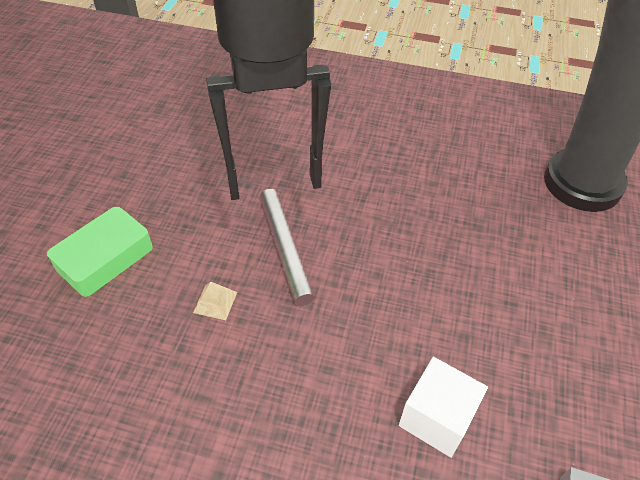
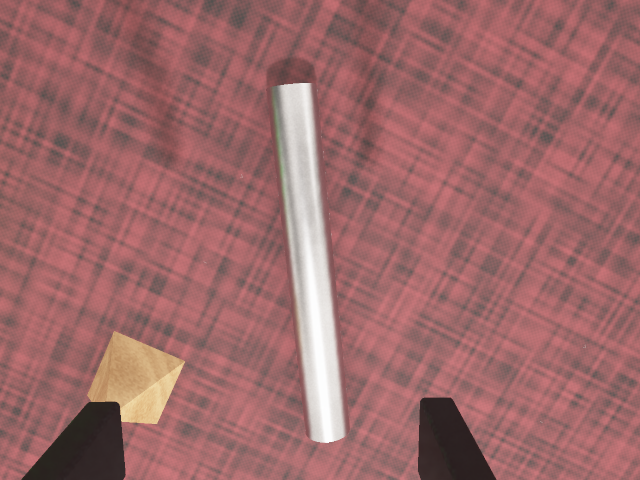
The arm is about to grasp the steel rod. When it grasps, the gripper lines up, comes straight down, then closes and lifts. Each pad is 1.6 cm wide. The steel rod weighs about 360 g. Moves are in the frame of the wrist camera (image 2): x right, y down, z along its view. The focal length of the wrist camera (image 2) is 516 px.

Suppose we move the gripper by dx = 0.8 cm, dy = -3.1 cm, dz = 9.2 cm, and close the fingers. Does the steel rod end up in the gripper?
No.
